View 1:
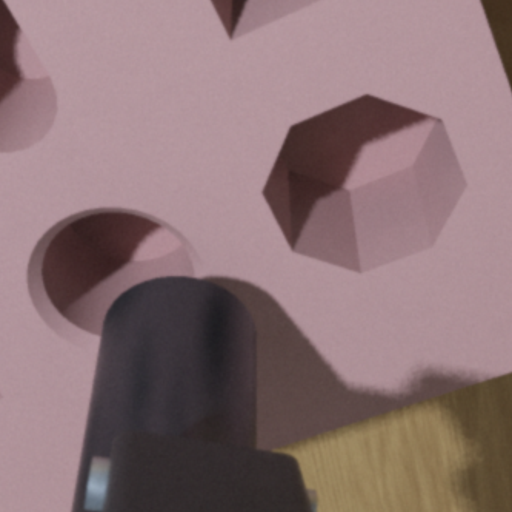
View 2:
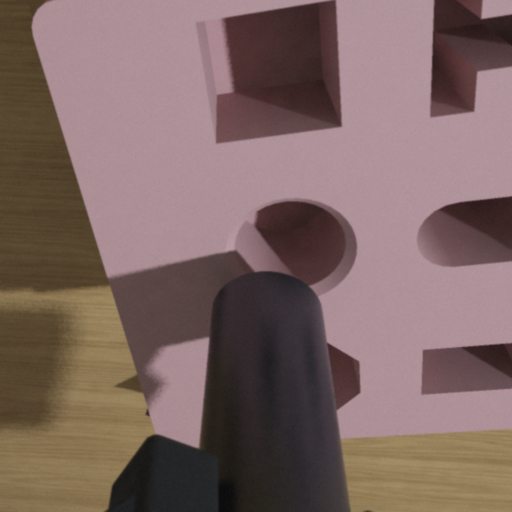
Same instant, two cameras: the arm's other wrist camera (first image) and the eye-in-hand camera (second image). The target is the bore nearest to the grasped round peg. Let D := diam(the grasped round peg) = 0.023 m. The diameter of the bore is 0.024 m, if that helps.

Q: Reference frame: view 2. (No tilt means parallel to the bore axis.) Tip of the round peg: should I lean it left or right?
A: Left.

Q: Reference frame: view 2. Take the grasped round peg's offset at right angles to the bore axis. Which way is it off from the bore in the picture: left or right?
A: Left

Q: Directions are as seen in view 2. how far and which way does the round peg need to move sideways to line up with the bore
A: 7 mm right

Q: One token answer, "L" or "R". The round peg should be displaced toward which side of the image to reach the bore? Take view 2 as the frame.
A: R

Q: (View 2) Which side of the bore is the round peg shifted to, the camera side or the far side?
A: The far side, 8 mm.
